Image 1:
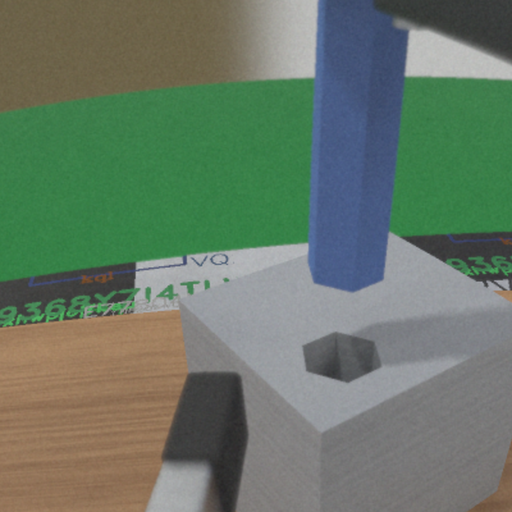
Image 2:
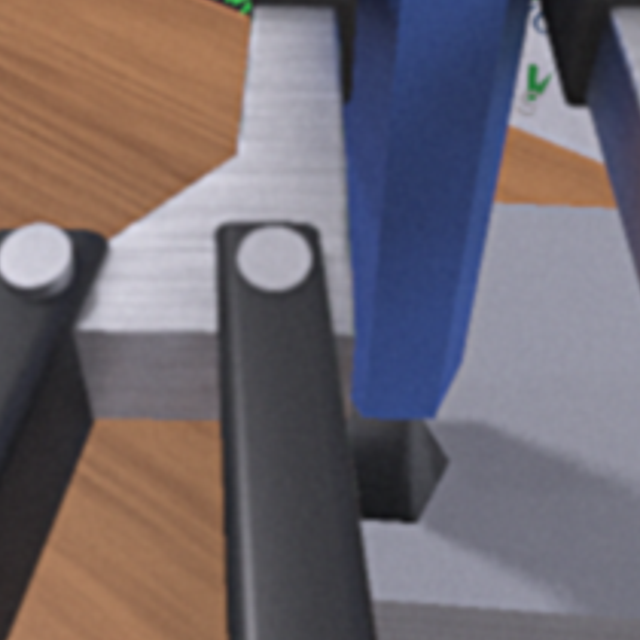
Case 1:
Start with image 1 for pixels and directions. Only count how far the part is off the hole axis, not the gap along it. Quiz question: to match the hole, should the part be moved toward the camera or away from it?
Toward it

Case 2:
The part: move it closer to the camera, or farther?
Closer

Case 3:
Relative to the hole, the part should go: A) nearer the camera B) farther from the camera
A

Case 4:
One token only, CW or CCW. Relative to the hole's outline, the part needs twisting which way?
CW

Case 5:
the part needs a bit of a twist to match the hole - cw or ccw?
cw

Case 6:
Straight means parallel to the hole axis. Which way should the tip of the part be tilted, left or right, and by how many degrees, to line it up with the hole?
Right, 1.8 degrees

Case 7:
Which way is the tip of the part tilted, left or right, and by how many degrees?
Left, 1.8 degrees

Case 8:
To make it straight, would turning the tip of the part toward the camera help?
Yes

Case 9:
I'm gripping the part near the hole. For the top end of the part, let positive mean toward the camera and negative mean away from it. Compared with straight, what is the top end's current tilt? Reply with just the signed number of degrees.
1.9

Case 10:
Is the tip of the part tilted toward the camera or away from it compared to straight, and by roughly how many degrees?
Away from the camera, 1.9°
